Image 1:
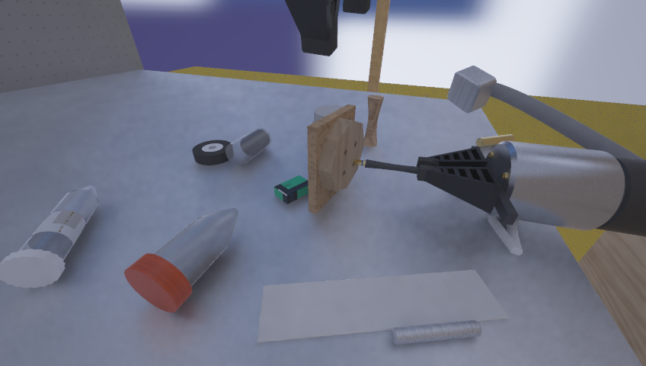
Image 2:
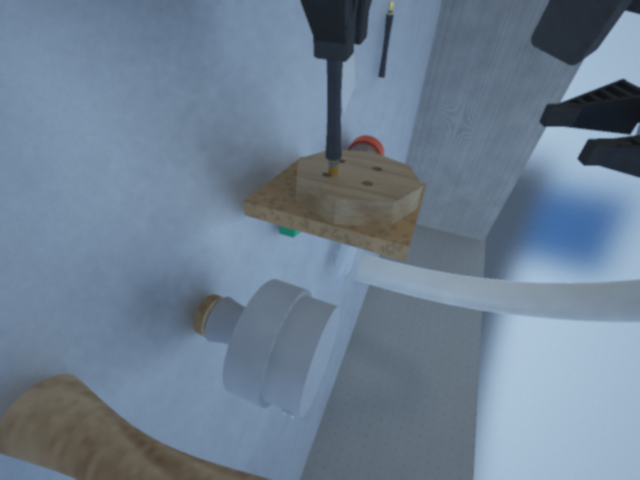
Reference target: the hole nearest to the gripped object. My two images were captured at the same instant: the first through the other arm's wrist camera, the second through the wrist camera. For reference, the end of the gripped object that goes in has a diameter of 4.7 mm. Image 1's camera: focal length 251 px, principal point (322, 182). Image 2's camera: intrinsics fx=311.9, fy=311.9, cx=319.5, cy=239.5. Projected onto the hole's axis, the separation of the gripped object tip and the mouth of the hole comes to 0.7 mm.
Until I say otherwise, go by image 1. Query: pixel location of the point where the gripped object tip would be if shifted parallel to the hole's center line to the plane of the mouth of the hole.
(353, 161)

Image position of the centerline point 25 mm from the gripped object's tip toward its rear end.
(383, 165)

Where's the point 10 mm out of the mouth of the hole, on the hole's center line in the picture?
(364, 167)

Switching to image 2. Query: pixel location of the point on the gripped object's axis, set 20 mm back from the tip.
(333, 134)

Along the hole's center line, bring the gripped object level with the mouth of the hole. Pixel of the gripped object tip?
(333, 175)

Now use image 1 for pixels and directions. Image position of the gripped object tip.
(354, 161)

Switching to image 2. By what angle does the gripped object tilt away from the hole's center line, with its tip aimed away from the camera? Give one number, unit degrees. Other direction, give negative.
15

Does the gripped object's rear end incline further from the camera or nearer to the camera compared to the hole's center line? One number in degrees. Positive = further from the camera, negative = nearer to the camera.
-15

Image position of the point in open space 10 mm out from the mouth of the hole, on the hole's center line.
(329, 153)

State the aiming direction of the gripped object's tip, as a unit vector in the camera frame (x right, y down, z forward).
[0.02, 0.64, 0.77]

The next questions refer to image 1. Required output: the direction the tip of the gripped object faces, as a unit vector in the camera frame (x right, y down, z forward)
[-0.97, -0.15, 0.21]

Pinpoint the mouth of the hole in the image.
(353, 164)

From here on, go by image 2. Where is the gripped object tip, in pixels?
(333, 173)

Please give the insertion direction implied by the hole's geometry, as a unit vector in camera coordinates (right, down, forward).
[-0.07, 0.81, 0.58]

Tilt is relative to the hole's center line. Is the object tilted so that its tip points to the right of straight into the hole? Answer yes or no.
yes

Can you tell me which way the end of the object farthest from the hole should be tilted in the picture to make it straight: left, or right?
Right

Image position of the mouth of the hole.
(327, 174)

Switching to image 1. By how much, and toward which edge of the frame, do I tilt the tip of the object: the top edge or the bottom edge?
8° toward the top edge

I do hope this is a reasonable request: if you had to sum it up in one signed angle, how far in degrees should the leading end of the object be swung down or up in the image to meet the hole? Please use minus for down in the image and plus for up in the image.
+8°
